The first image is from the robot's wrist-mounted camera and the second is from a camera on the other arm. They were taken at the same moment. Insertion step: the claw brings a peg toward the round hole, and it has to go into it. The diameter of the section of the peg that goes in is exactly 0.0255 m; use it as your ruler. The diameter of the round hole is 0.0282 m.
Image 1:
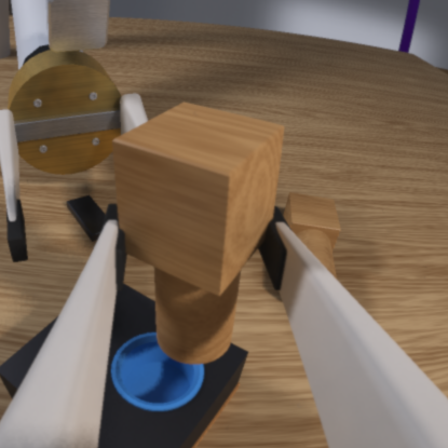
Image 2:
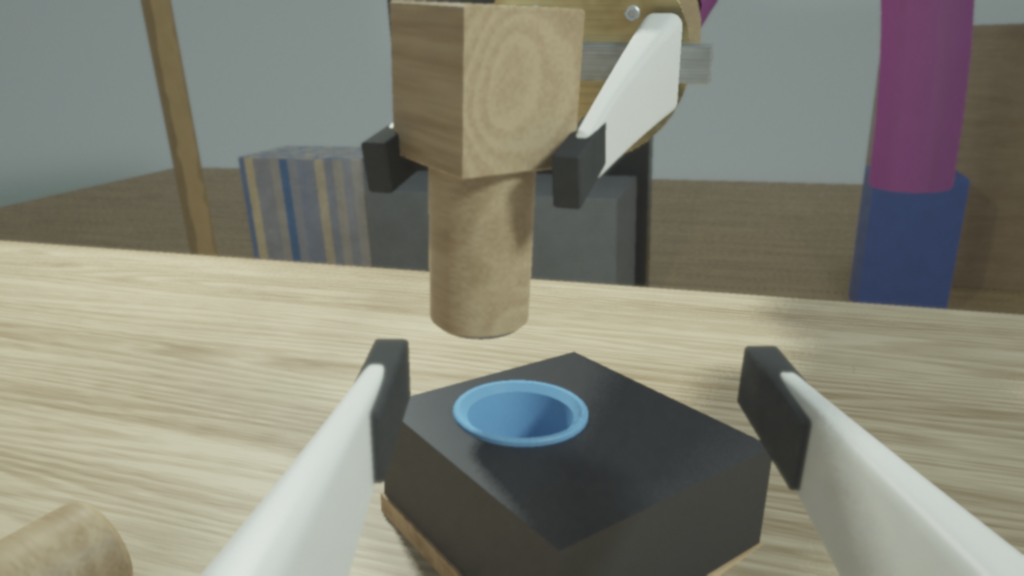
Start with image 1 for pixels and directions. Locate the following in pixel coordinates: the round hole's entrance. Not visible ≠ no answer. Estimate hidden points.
(157, 368)

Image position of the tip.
(194, 337)

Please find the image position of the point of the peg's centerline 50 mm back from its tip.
(199, 219)

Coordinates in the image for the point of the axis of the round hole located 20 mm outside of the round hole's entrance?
(158, 340)

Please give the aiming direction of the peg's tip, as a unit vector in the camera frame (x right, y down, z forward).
[0.02, 0.87, 0.48]

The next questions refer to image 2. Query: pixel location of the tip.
(479, 320)

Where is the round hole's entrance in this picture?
(520, 407)

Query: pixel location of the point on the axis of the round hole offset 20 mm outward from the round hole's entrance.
(522, 336)

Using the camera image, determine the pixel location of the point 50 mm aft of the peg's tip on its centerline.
(483, 125)

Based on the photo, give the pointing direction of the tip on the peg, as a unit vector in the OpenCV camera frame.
[-0.04, 0.93, 0.38]

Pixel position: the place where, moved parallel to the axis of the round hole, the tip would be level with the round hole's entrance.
(478, 400)

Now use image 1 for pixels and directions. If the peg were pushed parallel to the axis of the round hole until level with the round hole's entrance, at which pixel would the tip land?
(189, 369)

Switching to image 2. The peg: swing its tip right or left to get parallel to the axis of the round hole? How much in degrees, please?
right, 1°

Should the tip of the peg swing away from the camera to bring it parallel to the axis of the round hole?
no

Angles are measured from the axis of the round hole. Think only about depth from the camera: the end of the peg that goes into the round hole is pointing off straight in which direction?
Away from the camera

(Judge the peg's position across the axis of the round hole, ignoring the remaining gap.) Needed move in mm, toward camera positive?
4 mm

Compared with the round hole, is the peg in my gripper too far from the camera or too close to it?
It's too far from the camera.
